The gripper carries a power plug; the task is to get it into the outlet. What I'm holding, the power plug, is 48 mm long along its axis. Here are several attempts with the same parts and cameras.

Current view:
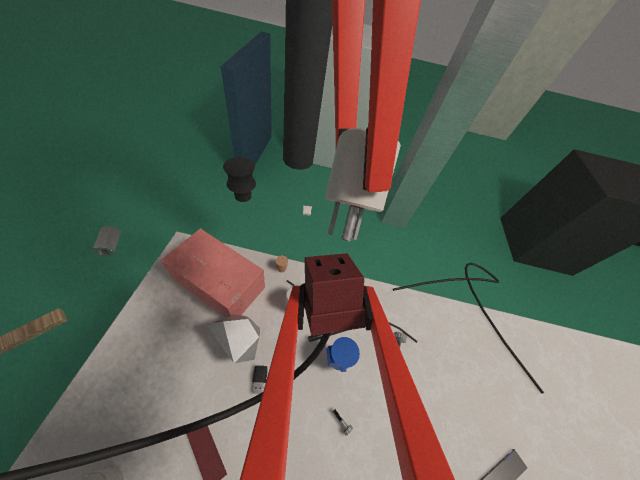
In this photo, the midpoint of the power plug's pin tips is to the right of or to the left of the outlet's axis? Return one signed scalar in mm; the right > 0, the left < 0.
6

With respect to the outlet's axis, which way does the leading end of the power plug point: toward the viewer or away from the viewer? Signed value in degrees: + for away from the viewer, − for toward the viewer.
-15
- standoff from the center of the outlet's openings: 15 mm

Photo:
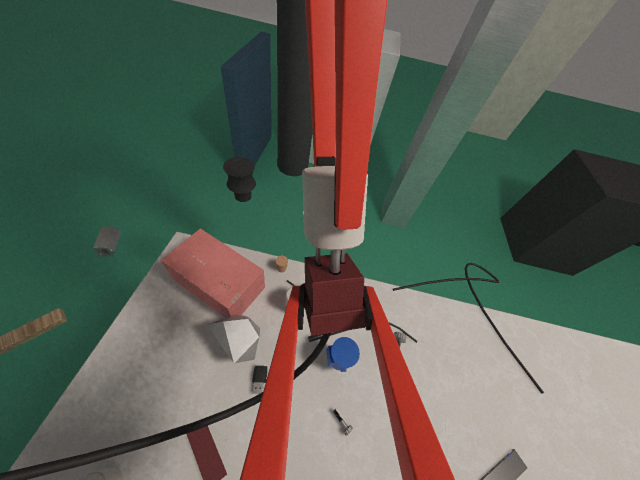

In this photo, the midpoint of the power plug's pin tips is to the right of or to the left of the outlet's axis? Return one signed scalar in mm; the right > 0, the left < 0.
0

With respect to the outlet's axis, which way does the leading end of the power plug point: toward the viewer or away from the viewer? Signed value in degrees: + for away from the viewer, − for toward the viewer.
0
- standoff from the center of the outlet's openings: 0 mm

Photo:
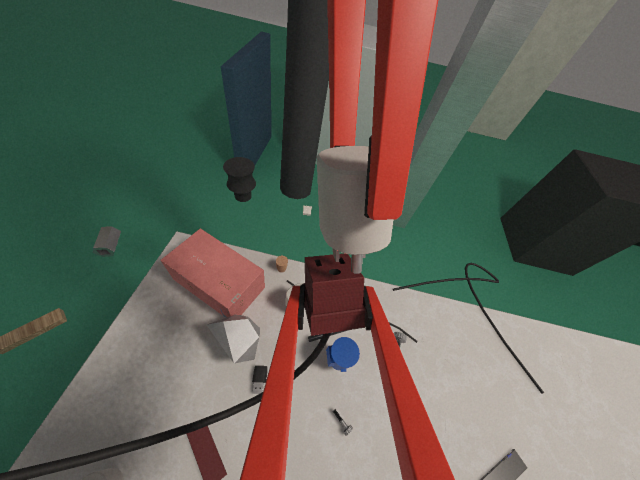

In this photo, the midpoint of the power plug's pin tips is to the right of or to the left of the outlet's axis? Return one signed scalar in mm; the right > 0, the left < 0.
10

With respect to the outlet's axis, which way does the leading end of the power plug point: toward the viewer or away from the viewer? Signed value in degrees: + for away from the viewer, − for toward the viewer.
10
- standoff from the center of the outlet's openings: 9 mm

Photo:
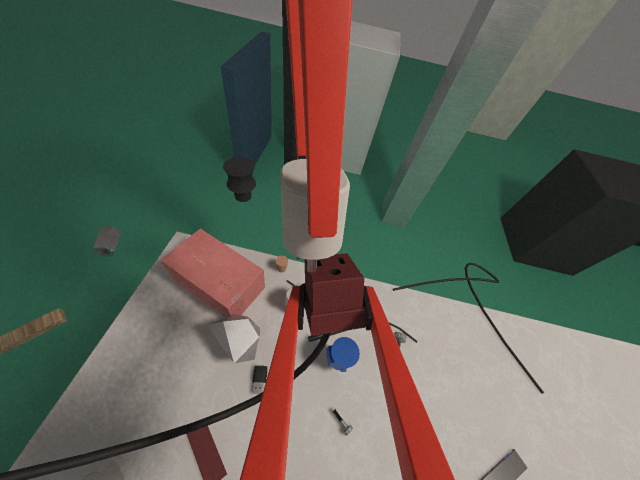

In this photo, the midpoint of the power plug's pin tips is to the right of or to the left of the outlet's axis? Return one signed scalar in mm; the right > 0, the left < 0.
-11

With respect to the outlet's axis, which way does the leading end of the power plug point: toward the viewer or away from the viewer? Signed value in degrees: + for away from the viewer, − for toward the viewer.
15
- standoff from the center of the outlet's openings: 2 mm

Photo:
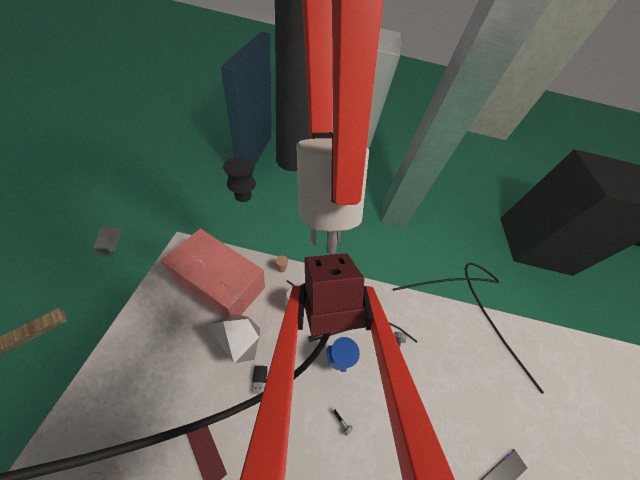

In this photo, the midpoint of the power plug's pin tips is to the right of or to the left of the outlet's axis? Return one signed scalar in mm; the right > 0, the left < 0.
-2

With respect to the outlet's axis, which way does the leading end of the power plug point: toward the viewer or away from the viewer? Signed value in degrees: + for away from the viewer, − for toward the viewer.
7
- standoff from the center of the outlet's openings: 12 mm

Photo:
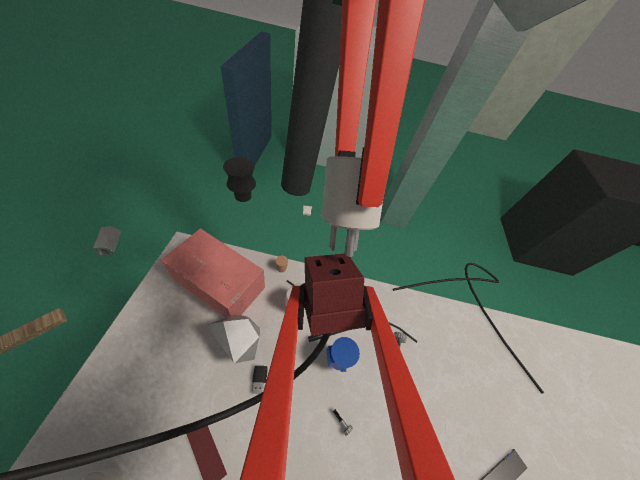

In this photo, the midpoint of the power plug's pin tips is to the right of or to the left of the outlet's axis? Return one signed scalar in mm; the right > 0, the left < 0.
7

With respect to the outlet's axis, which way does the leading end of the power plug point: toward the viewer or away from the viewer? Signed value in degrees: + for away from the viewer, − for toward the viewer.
-7
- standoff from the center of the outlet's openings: 4 mm

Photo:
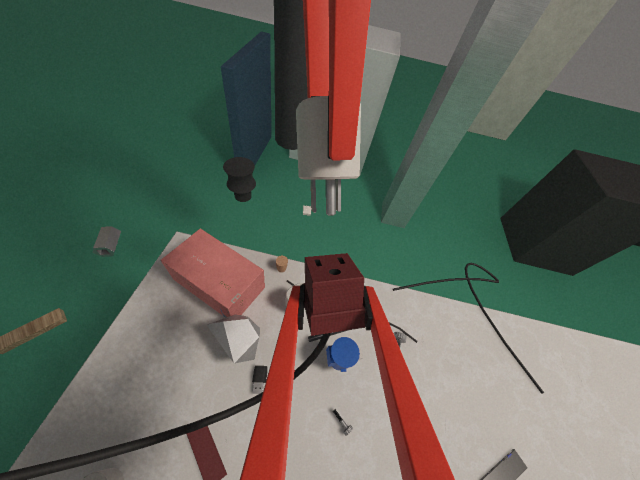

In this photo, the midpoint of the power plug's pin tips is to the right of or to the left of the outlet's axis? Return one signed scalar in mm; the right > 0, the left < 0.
-2

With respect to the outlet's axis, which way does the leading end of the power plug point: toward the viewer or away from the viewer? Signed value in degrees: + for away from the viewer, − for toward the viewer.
-8
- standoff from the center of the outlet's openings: 27 mm

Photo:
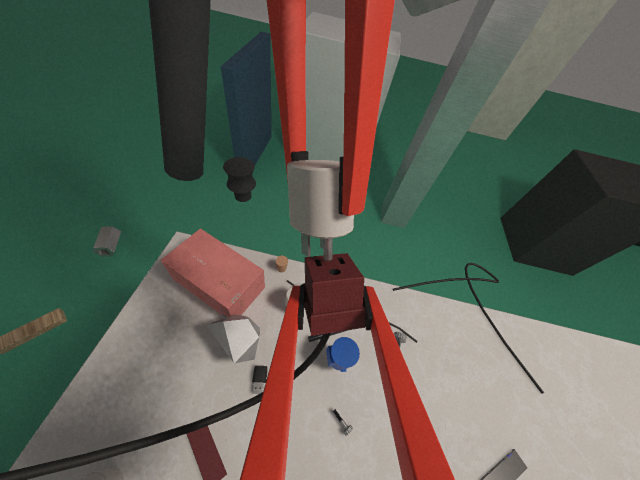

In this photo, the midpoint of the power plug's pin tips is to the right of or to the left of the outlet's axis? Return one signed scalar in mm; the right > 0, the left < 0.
-6

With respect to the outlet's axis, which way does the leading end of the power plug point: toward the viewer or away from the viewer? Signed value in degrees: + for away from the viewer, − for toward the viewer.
0
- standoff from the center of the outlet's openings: 2 mm
